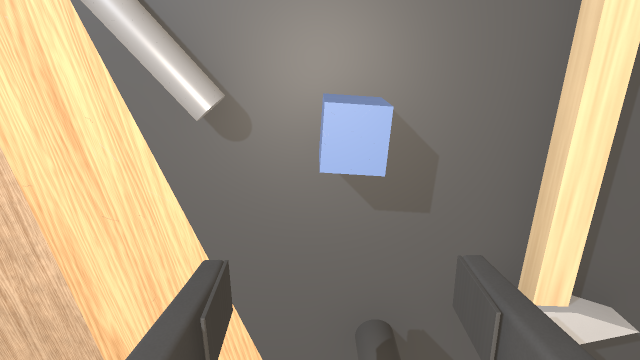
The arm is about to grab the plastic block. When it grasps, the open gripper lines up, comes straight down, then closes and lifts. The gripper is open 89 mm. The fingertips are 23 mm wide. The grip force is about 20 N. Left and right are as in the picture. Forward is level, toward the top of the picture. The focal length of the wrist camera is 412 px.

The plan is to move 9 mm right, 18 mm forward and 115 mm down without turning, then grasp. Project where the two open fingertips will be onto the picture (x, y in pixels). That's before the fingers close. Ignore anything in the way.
(276, 162) and (413, 160)

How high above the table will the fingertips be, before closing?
8 mm

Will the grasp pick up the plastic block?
Yes.

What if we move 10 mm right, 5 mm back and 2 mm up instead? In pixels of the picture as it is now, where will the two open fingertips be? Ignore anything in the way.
(257, 299) and (481, 294)

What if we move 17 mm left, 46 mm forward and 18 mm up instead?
(155, 191) and (433, 186)
